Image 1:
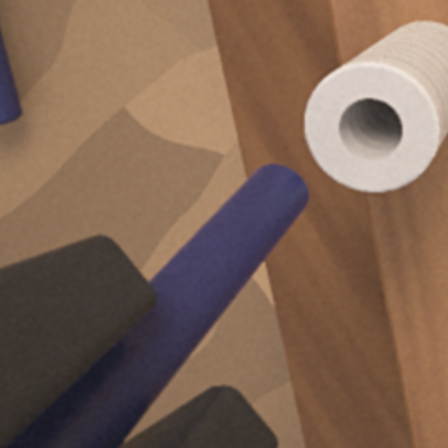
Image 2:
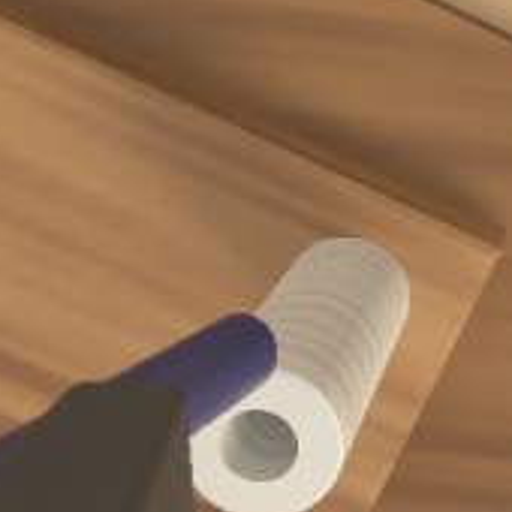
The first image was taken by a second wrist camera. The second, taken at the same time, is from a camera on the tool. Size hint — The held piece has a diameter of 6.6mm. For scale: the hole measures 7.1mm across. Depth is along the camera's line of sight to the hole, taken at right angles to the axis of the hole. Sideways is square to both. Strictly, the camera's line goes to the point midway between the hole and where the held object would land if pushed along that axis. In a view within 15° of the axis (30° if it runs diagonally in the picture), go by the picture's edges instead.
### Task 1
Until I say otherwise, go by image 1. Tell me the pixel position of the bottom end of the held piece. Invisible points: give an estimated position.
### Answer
(283, 186)
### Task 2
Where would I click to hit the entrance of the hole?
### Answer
(370, 129)
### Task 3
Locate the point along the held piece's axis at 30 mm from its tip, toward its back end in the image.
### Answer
(69, 433)
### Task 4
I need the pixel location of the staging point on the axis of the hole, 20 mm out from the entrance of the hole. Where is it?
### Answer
(302, 202)
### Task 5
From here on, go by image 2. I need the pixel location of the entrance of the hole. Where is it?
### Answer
(258, 446)
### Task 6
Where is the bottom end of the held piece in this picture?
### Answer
(244, 350)
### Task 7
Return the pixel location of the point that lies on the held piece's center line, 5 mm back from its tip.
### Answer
(213, 369)
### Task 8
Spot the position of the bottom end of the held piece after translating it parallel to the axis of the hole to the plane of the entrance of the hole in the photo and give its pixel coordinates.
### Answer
(255, 334)
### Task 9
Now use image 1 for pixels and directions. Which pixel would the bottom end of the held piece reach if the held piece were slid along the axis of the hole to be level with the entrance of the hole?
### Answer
(292, 177)
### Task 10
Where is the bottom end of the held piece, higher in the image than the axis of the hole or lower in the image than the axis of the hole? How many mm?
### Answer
Lower, 6 mm
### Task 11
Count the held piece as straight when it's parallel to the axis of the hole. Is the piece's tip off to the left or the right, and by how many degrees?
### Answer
The right, 6°
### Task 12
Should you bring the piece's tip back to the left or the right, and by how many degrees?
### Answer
The left, 6°
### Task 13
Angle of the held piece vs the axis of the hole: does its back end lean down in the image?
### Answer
Yes
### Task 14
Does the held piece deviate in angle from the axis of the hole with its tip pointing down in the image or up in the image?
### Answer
Up
